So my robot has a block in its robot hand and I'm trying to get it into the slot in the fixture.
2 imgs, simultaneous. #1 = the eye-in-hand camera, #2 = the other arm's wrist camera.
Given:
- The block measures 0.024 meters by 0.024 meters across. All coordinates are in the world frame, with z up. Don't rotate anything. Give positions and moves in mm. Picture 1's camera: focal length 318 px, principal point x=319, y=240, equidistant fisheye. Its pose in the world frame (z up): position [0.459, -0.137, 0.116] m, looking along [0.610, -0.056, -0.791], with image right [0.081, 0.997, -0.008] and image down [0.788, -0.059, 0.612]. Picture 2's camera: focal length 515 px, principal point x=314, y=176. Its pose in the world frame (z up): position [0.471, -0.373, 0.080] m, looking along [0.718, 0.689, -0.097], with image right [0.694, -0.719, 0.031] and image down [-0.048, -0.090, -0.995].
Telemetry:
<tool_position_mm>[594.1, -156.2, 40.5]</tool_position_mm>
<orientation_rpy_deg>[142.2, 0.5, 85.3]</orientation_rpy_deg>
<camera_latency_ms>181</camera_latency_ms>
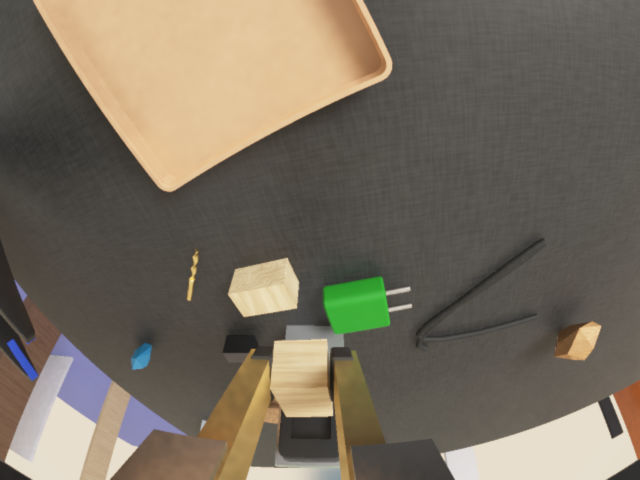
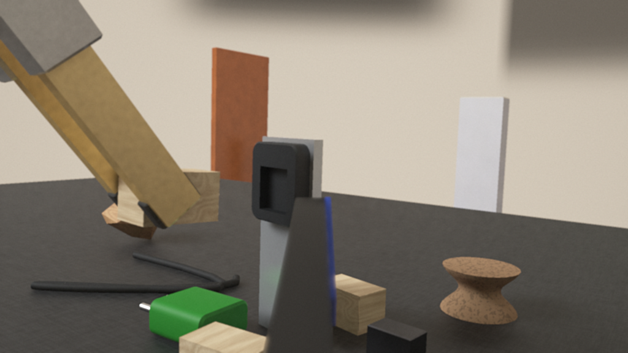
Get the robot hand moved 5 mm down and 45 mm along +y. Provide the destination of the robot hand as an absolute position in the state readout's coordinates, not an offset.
[594.1, -111.2, 35.5]
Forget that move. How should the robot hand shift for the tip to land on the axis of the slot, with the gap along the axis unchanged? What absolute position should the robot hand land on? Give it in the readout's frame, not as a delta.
[594.1, -156.2, 40.1]
